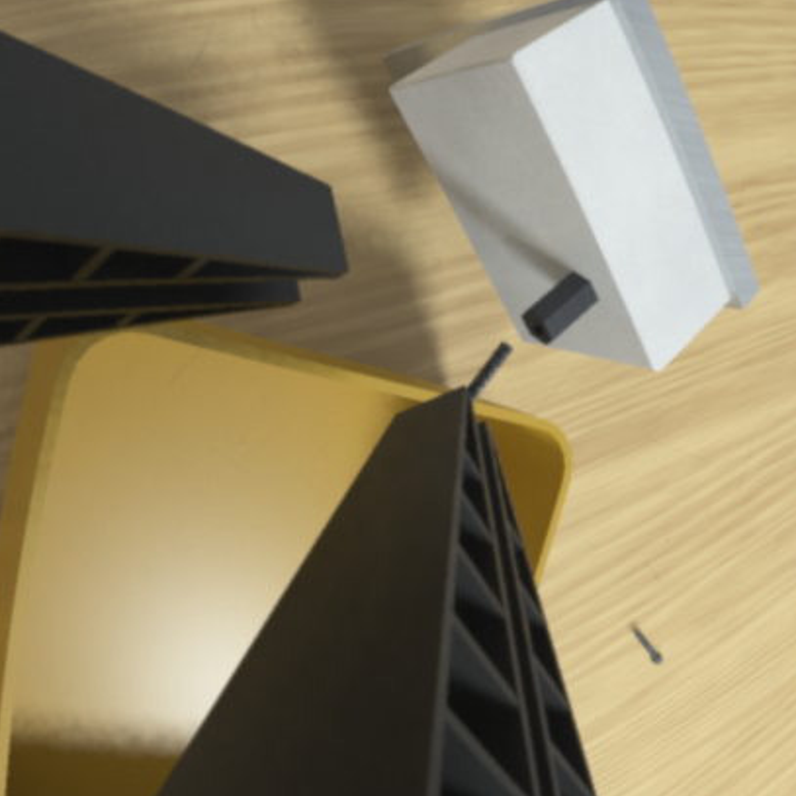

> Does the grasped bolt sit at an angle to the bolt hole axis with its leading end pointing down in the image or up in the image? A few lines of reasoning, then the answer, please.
Leading end at [507, 345]
10 mm back along its center line: [476, 386]
If it were straight, that would be at [469, 377]
The difference has a component of 10.9 px down in the image
At about 5.43 px/mm, that's 10.9 / 5.43 = 2.0 mm
Its back end leans asin(2.0 / 10) = 12° that way, so its leading end points up in the image
Answer: up
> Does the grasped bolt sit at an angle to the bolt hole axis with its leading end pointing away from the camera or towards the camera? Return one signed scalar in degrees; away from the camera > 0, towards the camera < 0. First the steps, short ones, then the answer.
If it were straight, the grasped bolt would be seen about 66° from end-on
It's seen about 72° from end-on
Its back end leans 72 - 66 = 6° away from the camera, so its leading end points towards the camera
Answer: -6
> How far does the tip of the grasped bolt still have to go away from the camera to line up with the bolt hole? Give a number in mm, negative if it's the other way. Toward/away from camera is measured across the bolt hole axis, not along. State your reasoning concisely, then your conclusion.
Leading end at [507, 345], bolt hole at [536, 328]
Gap along the axis ≈ 9.1 mm
Pushed straight in, it lands at [540, 317]
Its miss has a component of 10.0 px towards the camera
Scale that way ≈ 2.31 px/mm
Offset = 10.0 / 2.31 = 4.3 mm
Answer: 4.3
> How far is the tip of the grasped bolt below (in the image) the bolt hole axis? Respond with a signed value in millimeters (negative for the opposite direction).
-1.2
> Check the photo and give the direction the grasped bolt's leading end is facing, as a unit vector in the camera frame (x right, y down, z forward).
[0.59, -0.76, 0.27]
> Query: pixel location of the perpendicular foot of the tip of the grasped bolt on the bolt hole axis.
[504, 356]
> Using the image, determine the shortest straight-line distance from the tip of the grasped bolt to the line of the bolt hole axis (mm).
4.5 mm
